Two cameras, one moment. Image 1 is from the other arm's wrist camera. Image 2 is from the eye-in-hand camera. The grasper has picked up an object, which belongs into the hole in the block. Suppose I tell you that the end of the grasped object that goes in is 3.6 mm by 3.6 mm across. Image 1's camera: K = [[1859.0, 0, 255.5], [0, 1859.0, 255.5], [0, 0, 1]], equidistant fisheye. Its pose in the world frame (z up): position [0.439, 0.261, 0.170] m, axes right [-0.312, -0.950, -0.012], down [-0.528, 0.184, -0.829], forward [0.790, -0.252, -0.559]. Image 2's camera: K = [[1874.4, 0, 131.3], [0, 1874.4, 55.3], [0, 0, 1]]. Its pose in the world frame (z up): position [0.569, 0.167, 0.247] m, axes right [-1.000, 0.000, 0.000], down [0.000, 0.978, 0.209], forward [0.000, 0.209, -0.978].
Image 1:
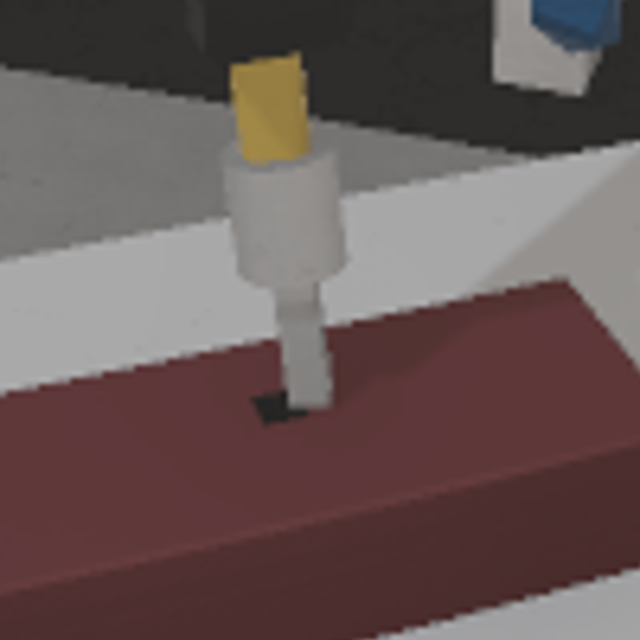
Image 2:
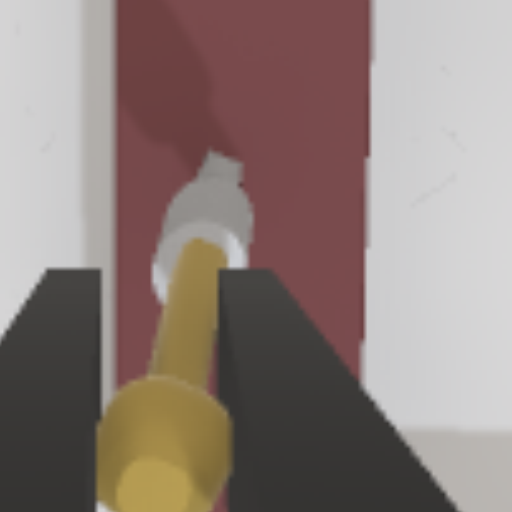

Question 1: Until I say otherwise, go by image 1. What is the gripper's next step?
Swing the object's back end 7° right and 5° closer to the camera, pivoting on its tip. Roll it 21° counterclockwise, as seen from its back end. Shift the object 2.7 mm left and 1.0 mm closer to the camera. Then push it straight in.

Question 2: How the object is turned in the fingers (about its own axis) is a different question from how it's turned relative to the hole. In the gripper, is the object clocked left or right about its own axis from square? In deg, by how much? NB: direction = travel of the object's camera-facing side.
Hard to tell from this view: somewhere between 42° left and 8° left. A closer look or another angle would help.

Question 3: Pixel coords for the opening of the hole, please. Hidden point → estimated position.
[279, 406]

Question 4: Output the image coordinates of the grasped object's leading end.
[310, 395]

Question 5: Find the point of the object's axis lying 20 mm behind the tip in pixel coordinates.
[283, 195]

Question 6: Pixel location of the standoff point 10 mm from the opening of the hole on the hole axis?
[279, 314]

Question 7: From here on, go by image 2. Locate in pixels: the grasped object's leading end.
[218, 172]

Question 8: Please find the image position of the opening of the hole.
[218, 199]

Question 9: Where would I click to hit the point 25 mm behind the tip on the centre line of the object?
[198, 273]

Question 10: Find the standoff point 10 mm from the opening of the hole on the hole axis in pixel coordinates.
[223, 229]

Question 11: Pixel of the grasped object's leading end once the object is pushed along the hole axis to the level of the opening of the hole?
[218, 171]

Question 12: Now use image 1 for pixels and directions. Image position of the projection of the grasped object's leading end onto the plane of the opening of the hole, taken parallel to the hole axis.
[310, 399]

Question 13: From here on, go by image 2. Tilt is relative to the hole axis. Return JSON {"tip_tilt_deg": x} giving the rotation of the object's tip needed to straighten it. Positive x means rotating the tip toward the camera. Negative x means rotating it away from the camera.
{"tip_tilt_deg": -4}
